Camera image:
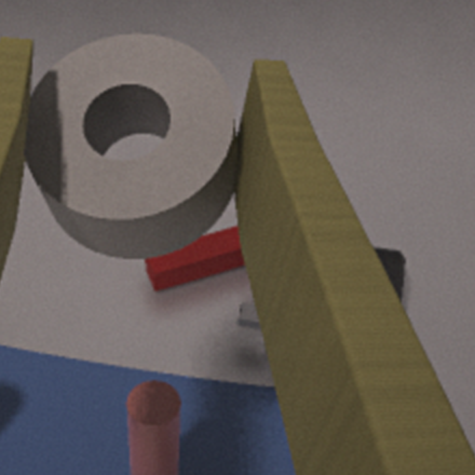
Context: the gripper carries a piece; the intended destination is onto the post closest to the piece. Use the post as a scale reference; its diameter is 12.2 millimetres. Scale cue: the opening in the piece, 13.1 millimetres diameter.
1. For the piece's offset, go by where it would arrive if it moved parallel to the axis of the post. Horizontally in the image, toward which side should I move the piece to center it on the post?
The right.
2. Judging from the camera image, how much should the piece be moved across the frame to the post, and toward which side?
1.7 mm toward the right
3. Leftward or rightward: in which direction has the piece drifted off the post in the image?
Leftward
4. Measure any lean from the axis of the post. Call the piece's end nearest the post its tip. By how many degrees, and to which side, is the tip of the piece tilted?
6° to the right
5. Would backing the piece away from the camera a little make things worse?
No
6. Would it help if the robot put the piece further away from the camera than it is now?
Yes
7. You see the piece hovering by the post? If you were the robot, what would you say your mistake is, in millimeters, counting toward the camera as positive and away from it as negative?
+2.3 mm
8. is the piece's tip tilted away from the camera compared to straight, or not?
yes
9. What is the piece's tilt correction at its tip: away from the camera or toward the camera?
The tip needs 16° toward the camera.
